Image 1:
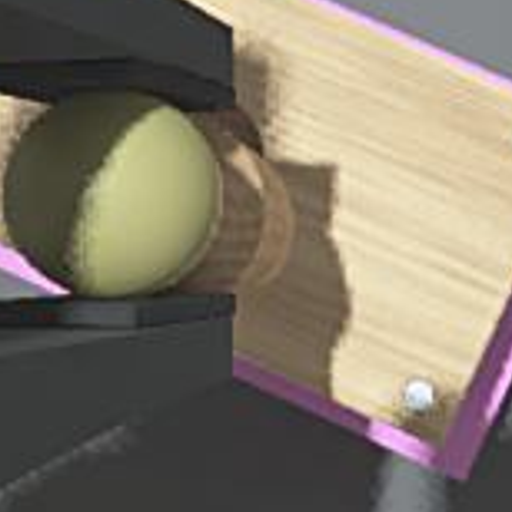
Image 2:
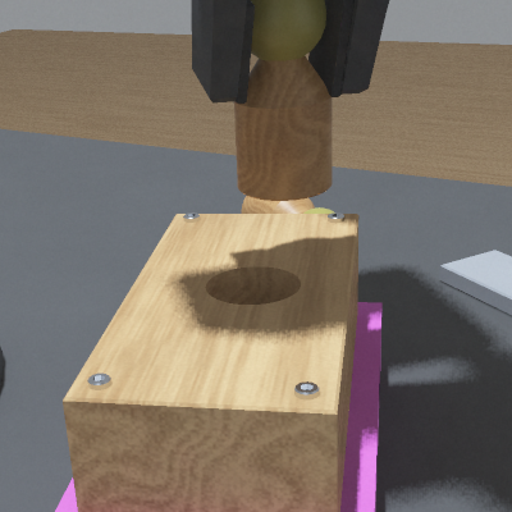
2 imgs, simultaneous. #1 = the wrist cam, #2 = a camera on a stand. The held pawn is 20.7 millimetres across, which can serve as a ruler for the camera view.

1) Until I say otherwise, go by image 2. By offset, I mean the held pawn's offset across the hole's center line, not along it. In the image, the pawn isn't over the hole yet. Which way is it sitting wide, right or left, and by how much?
Right, 8 mm
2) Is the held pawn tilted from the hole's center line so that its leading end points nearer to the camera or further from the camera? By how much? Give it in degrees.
0°
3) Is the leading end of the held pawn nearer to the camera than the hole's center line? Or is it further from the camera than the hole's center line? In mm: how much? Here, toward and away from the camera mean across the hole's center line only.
Further, 10 mm
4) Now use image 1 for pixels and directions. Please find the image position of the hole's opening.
[188, 161]
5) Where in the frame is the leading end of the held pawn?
[207, 225]
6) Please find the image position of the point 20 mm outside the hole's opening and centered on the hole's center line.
[147, 140]
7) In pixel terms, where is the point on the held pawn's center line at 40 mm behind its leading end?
[101, 191]
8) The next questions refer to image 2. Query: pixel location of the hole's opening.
[253, 284]
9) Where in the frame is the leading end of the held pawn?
[284, 186]
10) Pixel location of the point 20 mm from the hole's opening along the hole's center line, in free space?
[249, 198]
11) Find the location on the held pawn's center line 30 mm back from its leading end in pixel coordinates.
[281, 48]
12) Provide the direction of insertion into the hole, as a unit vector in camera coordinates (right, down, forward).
[0.08, 0.91, 0.42]
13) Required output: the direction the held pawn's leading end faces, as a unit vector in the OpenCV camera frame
[0.08, 0.91, 0.42]
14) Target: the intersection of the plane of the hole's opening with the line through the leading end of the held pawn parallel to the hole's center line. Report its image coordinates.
[286, 266]
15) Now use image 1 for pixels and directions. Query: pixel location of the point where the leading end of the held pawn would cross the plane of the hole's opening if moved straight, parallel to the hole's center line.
[239, 235]
